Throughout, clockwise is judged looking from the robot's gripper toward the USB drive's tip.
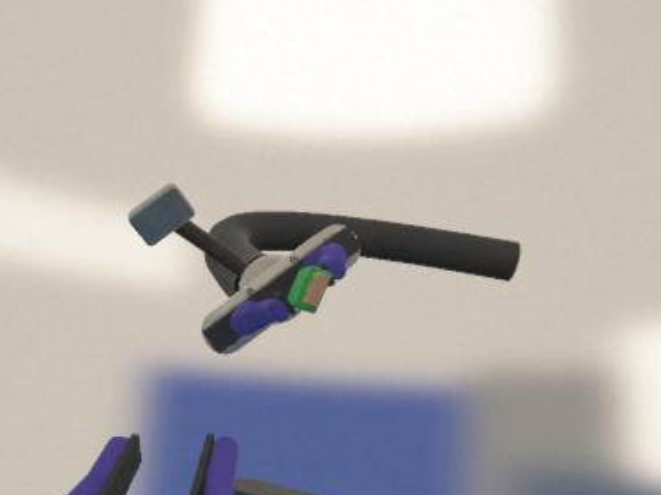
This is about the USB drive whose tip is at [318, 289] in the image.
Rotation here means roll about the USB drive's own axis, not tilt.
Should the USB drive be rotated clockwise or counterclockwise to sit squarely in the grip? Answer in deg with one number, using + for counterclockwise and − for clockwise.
30
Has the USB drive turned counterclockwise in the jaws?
no
